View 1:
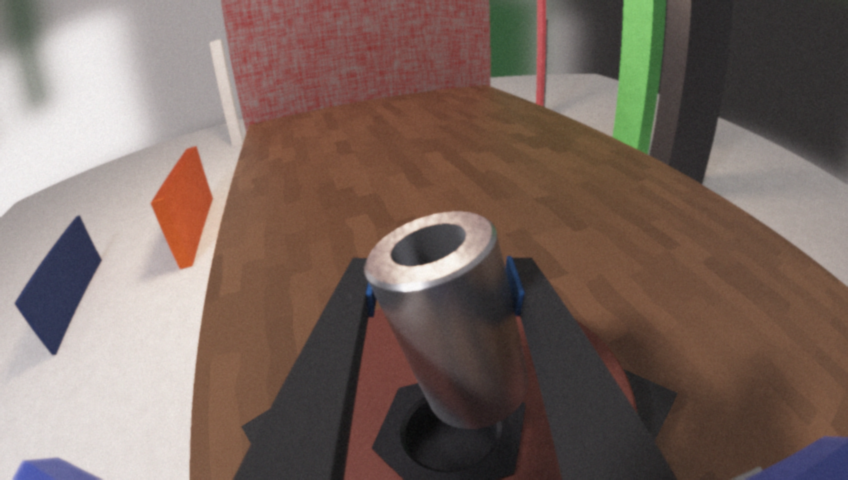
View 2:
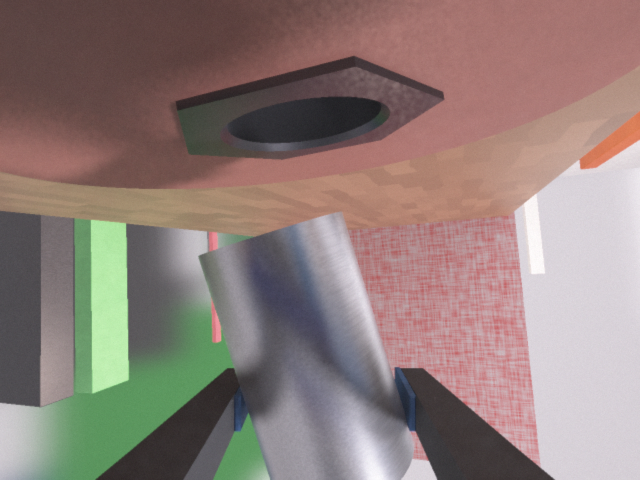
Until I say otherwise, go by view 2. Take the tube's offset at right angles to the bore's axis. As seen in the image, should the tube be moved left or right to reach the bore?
Right

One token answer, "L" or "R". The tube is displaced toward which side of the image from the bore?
L

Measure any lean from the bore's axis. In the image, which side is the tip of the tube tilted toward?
Left

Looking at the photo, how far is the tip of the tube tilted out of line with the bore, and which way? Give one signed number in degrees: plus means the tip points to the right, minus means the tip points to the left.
-9°

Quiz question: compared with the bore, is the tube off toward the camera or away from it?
Away from it

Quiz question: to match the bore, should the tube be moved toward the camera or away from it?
Toward it

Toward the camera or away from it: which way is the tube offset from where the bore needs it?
Away
